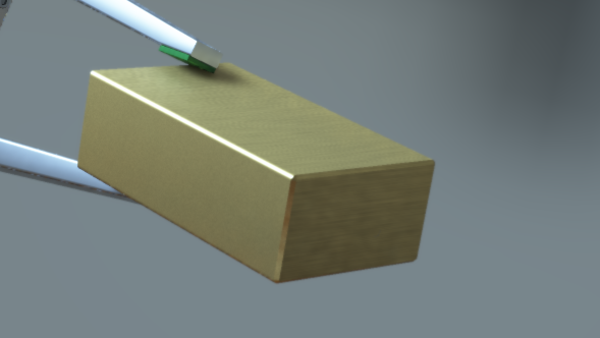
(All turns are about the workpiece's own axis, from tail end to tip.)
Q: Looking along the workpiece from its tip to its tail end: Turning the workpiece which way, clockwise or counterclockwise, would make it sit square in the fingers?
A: clockwise
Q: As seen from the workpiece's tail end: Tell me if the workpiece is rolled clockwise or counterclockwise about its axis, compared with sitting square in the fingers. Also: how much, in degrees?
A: clockwise, 22.7°
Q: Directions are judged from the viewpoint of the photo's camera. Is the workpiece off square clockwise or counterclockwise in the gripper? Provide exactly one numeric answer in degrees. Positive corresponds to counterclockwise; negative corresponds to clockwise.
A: 22.7
